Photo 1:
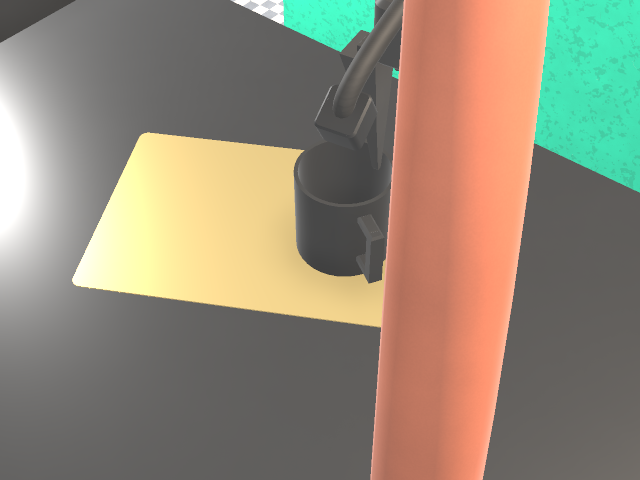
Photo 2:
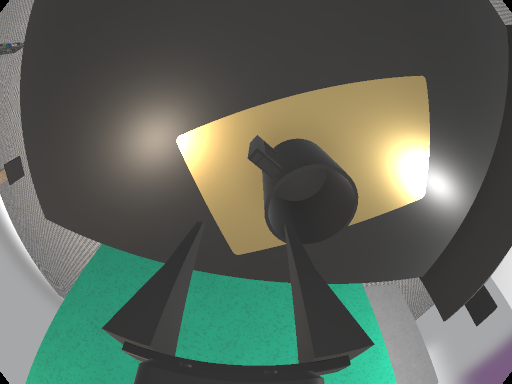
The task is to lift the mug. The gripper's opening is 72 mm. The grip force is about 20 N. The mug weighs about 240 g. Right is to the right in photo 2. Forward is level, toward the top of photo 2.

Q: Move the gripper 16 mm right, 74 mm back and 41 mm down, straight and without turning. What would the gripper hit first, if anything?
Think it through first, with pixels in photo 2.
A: Path of the gripper's tip: (243, 224) to (260, 250)
Height above the table: 89 mm to 47 mm
After 19 mm, a finger hits the mug at (286, 240).
Answer: The mug
